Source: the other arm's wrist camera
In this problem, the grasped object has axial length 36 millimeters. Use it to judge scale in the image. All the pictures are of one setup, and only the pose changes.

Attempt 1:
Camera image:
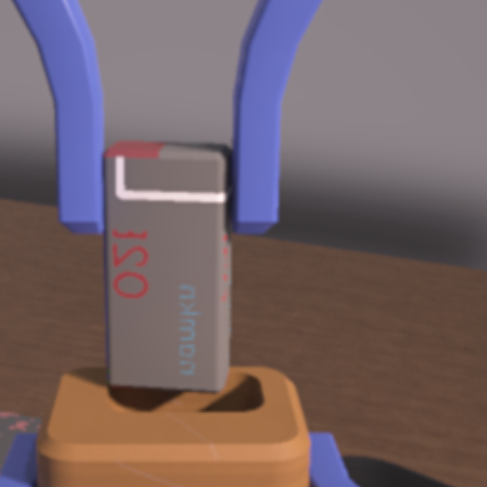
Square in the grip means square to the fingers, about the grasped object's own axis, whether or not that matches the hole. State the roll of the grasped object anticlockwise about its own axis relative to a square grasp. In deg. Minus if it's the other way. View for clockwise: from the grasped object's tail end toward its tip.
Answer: -9

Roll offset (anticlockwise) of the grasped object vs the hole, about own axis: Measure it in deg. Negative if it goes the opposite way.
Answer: -9
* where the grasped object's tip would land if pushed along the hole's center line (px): (168, 381)
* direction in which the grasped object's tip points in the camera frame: [0.00, 0.95, 0.30]

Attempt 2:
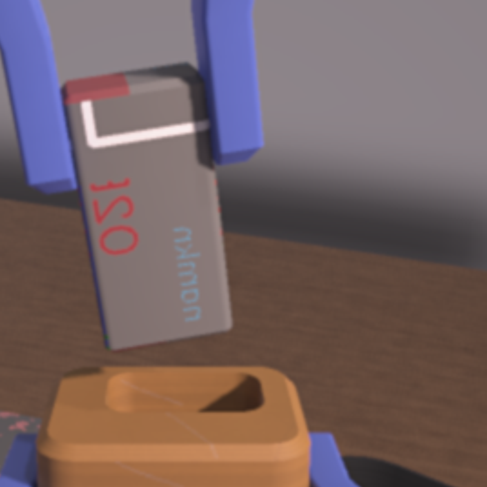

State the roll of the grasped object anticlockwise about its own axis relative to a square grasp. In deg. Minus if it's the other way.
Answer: 0

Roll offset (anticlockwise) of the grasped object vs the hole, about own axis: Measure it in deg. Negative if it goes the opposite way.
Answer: 7
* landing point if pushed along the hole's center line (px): (166, 407)
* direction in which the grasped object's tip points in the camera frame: [0.12, 0.89, 0.43]

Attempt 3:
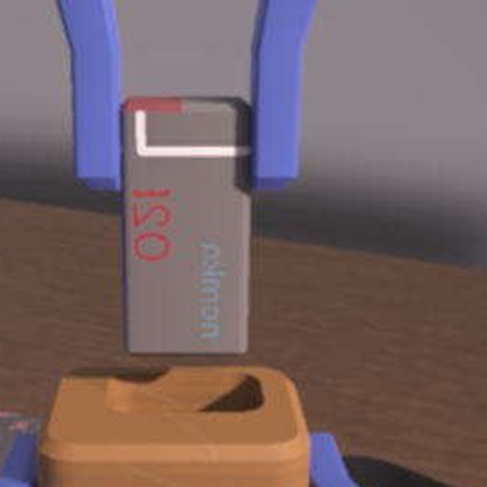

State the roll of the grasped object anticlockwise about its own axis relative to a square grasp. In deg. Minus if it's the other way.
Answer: 0

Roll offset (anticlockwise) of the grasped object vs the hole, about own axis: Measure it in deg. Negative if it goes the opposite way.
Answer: 0
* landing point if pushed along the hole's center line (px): (184, 391)
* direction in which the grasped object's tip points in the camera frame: [0.00, 0.95, 0.30]

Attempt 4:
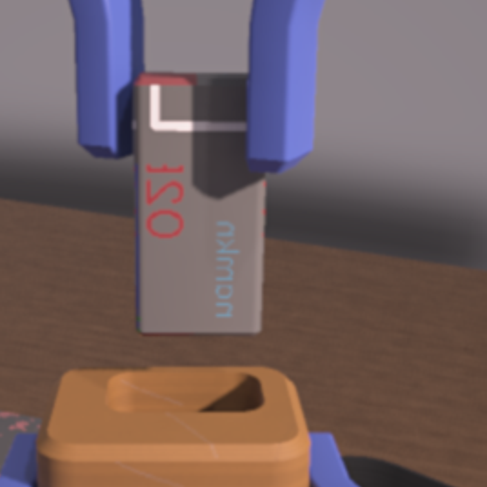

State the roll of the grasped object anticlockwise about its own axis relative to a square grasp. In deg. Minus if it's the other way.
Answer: 26

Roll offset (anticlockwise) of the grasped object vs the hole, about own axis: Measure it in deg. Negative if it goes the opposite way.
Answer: 0
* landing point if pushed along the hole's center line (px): (196, 394)
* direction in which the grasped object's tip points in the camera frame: [0.00, 0.95, 0.30]

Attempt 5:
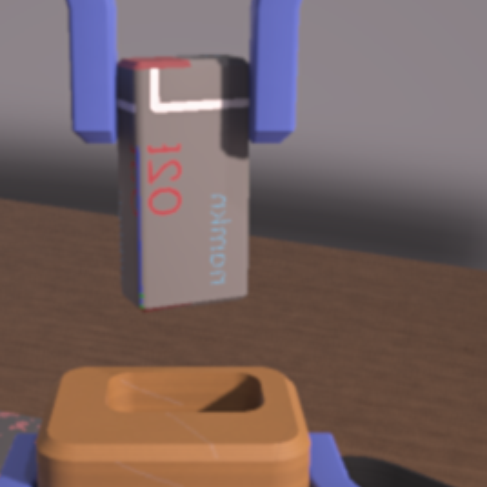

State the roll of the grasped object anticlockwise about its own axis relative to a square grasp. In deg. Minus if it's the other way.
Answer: 21

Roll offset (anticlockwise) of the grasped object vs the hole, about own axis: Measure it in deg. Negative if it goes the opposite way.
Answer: 21
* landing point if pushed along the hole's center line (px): (184, 372)
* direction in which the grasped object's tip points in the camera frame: [0.01, 0.95, 0.30]
